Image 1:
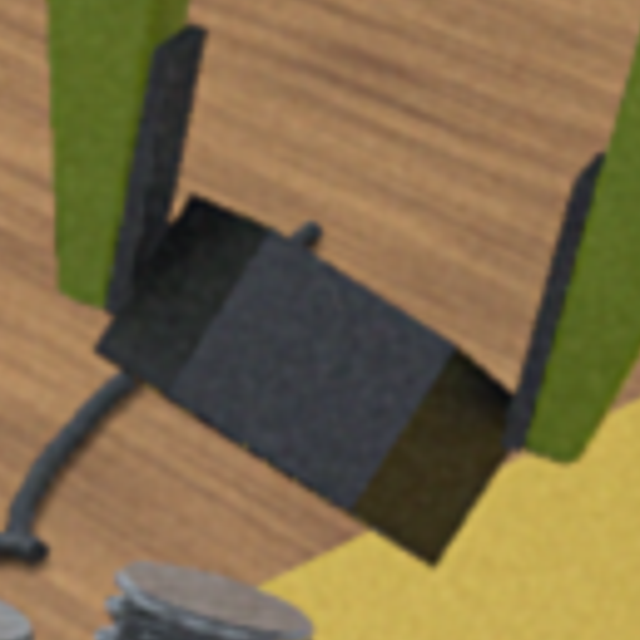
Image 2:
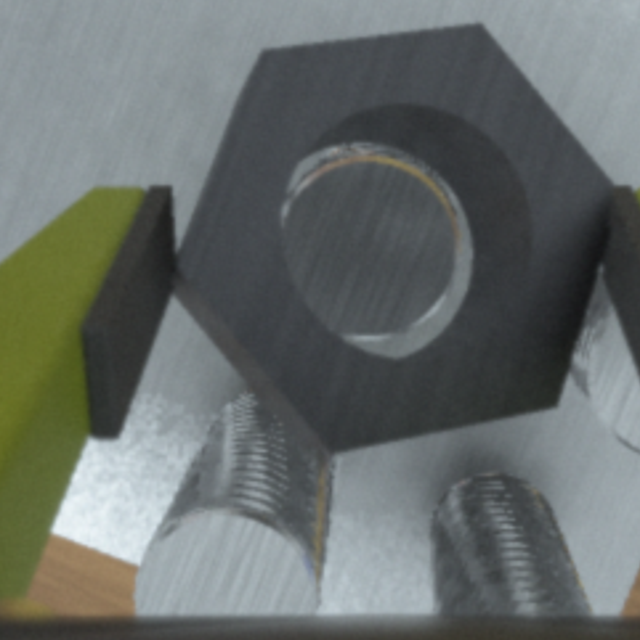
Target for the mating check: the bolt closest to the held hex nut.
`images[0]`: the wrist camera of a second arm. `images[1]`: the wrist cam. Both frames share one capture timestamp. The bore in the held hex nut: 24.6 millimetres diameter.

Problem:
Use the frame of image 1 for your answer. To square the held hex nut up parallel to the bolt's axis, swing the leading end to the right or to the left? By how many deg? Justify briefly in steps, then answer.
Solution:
Leading end at [262, 460]
20 mm back along its center line: [362, 304]
If it were straight, that would be at [316, 284]
The difference has a component of 50.7 px to the right
At about 9.31 px/mm, that's 50.7 / 9.31 = 5.4 mm
Its back end leans asin(5.4 / 20) = 16° that way, so its leading end points to the left
=> right, 16 degrees

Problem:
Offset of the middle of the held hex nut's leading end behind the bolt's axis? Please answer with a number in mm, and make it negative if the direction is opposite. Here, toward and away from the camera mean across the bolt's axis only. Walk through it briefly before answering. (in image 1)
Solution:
Leading end at [262, 460], bolt at [217, 596]
Gap along the axis ≈ 15.6 mm
Pushed straight on, it lands at [222, 594]
Its miss has a component of 3.3 px away from the viewer
Scale that way ≈ 1.95 px/mm
Offset = 3.3 / 1.95 = 1.7 mm
=> 1.7

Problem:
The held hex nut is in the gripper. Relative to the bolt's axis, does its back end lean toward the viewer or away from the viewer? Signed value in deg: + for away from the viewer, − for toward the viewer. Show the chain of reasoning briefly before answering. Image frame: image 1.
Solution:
If it were straight, the held hex nut would be seen about 80° from end-on
It's seen about 91° from end-on
Its back end leans 91 - 80 = 11° away from the viewer, so its leading end points toward the viewer
=> 11

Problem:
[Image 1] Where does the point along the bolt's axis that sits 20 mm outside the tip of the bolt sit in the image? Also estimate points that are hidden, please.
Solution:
[269, 423]

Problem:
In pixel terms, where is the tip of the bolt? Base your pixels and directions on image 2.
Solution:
[367, 249]

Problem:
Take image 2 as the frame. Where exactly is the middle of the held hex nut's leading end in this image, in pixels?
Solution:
[365, 251]

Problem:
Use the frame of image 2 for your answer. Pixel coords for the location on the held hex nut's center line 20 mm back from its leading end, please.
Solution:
[409, 229]

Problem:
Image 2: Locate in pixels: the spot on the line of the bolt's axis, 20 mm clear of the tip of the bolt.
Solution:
[363, 272]

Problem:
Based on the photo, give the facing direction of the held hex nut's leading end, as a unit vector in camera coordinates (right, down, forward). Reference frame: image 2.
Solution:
[-0.23, 0.17, 0.96]

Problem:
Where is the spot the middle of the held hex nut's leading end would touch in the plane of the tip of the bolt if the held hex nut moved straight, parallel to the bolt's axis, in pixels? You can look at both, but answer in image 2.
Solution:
[368, 234]
